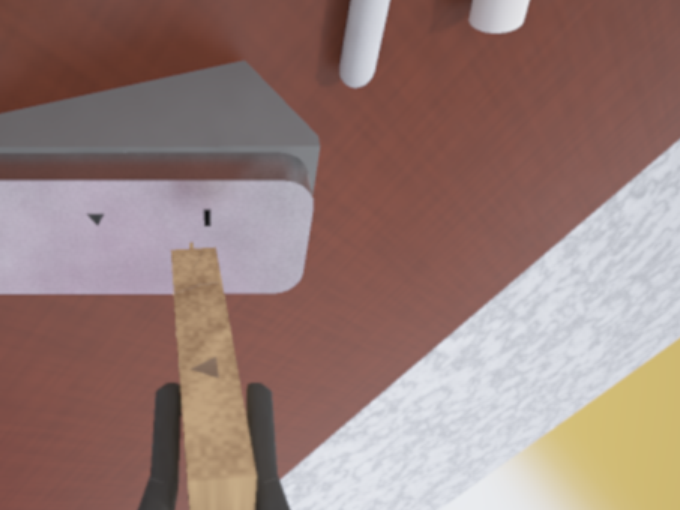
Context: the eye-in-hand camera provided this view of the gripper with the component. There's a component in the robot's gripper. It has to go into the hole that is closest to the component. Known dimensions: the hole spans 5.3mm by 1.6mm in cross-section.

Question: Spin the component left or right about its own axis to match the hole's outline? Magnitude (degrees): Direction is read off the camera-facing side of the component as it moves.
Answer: 0°

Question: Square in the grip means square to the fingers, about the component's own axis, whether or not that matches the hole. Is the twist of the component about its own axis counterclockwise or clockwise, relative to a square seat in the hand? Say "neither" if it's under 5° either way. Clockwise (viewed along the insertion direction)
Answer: neither

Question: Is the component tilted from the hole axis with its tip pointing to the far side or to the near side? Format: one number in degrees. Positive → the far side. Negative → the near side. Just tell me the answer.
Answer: +10

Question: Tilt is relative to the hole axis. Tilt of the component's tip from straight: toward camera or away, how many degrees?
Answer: Away, 10°

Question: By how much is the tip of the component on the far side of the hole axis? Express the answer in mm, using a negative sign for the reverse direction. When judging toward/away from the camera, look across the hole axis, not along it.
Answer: +1.2

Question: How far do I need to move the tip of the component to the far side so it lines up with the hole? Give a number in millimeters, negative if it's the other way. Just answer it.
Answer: -1.2

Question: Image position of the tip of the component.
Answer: (191,250)

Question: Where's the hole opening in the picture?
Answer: (207,217)

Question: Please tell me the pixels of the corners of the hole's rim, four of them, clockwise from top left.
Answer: (204,209), (210,209), (210,226), (204,226)

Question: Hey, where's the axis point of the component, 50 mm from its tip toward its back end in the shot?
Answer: (209,403)

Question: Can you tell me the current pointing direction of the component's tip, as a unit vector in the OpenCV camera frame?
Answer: [-0.10, -0.68, 0.73]

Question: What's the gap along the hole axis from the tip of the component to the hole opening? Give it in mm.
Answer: 10.8 mm

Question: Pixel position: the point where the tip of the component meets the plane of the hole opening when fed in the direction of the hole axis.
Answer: (192,221)

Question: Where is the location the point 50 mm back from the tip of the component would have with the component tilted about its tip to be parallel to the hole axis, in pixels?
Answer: (185,431)
